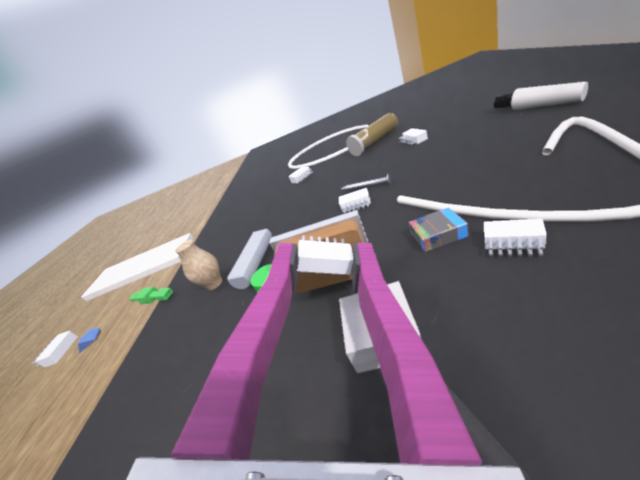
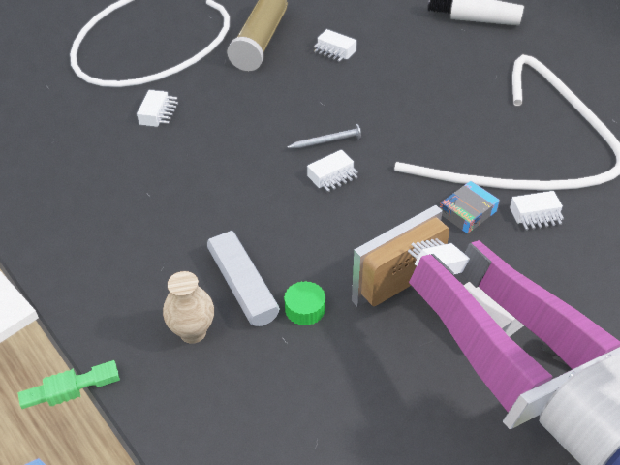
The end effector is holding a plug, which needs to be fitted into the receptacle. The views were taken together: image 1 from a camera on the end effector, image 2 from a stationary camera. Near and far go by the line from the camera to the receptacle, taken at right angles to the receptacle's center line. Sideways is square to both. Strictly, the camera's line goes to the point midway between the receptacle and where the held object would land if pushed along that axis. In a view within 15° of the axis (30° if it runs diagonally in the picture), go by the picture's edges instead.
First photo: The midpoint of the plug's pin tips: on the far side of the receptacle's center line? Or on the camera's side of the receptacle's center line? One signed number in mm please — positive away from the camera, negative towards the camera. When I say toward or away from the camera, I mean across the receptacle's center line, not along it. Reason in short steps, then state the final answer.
The first photo: leading end at [322, 241], receptacle at [318, 256]
The second photo: leading end at [422, 245], receptacle at [410, 261]
Let g be the gap along the axis, d the offset away from the first photo's camera, and s the offset to the right in the first photo
s ≈ 2.8 mm
In the first photo it looks -10.1 mm out along the axis: 0.62 g + 0.78 d - 0.01 s = -10.1
In the second photo it looks -1.6 mm out along the axis: 0.89 g + 0.27 d + 0.36 s = -1.6
Solving: g = 1.3 mm, d = -13.9 mm
=> -13.9
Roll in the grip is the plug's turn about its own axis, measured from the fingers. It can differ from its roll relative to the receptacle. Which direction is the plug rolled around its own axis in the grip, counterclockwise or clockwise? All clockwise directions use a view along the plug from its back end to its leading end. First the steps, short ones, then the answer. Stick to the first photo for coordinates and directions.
Across its leading end, its midline runs from [303, 240] to [341, 243]
Square in the fingers, that would run from [303, 242] to [341, 240]
So it's rolled about 8° clockwise
=> Clockwise
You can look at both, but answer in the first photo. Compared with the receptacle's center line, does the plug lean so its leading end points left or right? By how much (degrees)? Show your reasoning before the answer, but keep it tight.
Leading end at [322, 241]
20 mm back along its center line: [324, 260]
If it were straight, that would be at [322, 261]
The difference has a component of 2.5 px right
At about 1.68 px/mm, that's 2.5 / 1.68 = 1.5 mm
Its back end leans asin(1.5 / 20) = 4° that way, so its leading end points left
=> Left, 4°
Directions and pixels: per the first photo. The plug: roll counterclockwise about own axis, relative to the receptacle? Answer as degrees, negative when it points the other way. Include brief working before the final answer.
Across its leading end, its midline runs from [303, 240] to [341, 243]
Matched to the receptacle, that would run from [304, 248] to [340, 235]
So it's rolled about 29° clockwise
=> -29
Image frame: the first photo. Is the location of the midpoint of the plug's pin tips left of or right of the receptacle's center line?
Right
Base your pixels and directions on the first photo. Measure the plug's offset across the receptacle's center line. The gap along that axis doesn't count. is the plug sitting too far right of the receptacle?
yes
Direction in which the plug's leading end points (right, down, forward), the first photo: [-0.05, -0.53, 0.84]
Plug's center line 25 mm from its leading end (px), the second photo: [451, 268]
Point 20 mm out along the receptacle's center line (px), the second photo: [430, 281]
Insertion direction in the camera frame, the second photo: [-0.56, -0.61, 0.56]
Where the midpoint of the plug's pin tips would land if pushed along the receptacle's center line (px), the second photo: [421, 243]
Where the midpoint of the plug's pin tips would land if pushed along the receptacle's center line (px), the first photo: [322, 240]
